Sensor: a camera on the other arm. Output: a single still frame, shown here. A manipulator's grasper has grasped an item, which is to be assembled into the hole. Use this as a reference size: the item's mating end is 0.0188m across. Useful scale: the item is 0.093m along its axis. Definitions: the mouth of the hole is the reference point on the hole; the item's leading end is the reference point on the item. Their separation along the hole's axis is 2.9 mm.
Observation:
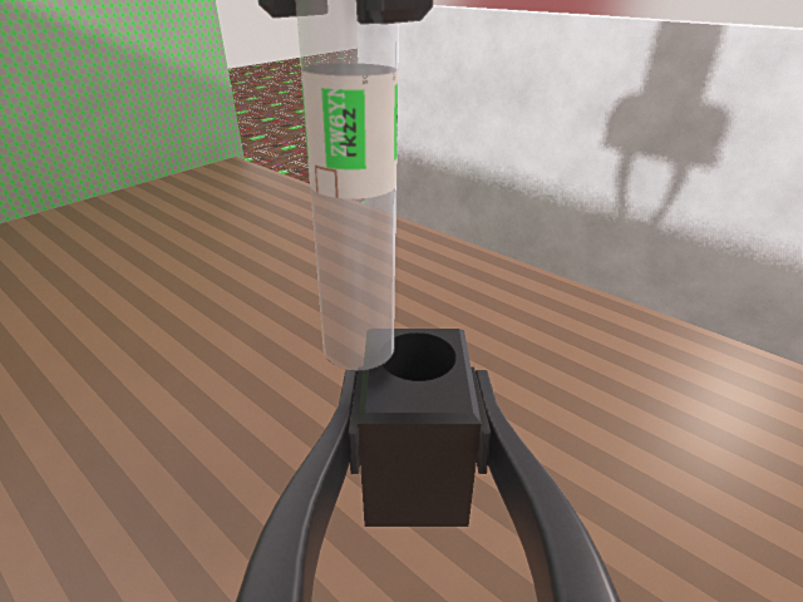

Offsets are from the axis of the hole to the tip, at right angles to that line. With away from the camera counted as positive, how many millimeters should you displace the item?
1.1 mm

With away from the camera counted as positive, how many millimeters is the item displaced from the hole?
-1.1 mm

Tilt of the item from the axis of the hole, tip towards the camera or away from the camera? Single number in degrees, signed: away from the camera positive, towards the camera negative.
-1

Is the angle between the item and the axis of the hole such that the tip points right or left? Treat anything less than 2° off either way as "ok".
ok
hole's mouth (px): [417, 355]
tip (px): [358, 350]
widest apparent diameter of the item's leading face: 63 px
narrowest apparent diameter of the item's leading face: 38 px
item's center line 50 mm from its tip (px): [352, 165]
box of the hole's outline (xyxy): [379, 332, 456, 381]
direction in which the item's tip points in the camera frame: [-0.02, 0.85, 0.53]
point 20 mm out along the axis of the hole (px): [419, 293]
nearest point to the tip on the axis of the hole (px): [417, 346]
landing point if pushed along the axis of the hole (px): [359, 359]
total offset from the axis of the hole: 16.0 mm
